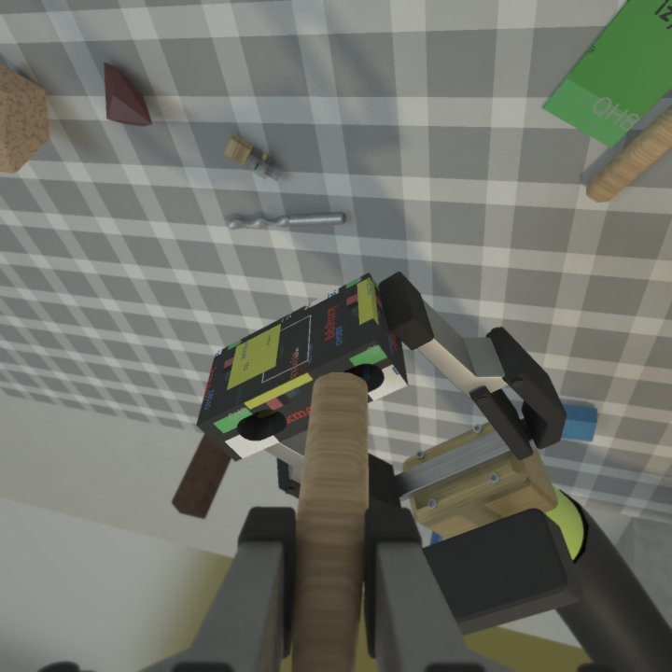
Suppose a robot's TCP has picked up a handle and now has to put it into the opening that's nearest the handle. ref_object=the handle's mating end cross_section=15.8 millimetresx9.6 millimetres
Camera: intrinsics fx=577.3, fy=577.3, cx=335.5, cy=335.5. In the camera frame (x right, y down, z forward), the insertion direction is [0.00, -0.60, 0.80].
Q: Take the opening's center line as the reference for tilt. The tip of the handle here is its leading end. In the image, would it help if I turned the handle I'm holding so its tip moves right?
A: No

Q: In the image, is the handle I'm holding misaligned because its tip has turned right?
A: Yes

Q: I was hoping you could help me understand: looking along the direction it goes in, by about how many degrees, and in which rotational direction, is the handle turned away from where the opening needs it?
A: 32.1° clockwise

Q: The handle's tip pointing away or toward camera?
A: away

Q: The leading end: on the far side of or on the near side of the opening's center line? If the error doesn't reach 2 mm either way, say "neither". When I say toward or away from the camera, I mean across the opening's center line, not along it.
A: Near side
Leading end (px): (340, 380)
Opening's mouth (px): (357, 381)
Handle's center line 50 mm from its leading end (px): (332, 511)
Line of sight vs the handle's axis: 35.5°
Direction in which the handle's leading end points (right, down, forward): [0.04, -0.51, 0.86]
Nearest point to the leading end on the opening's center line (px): (357, 396)
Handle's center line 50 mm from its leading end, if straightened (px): (342, 526)
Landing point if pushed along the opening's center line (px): (340, 366)
